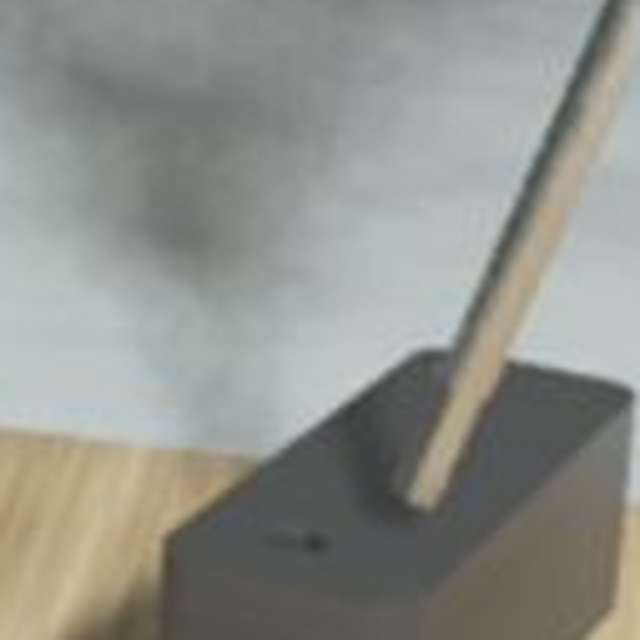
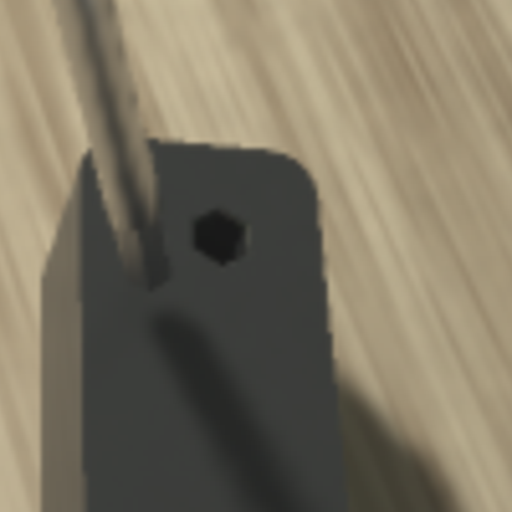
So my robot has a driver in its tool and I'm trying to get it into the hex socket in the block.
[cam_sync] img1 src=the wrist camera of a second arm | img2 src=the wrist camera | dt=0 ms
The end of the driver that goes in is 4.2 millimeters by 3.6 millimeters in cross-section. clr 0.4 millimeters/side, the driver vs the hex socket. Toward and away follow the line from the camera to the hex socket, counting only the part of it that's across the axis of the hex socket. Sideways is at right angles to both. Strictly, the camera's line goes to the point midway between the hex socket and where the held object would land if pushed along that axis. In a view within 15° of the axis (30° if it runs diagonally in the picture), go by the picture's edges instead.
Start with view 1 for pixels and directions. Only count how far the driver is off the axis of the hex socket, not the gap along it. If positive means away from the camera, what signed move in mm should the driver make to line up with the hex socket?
-3.0 mm
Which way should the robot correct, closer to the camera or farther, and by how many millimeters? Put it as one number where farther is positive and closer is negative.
-3.0 mm
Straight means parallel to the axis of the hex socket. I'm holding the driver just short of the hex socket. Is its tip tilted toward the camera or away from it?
Away from the camera.
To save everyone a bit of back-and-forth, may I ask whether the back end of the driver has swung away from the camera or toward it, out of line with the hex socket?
Toward
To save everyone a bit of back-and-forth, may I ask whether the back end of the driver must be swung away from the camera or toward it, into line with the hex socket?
Away
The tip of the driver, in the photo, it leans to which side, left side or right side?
left
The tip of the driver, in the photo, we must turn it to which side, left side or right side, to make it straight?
right
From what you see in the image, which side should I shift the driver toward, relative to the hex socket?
The left
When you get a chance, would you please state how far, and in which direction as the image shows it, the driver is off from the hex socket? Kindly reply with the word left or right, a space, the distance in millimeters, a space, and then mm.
right 8.5 mm
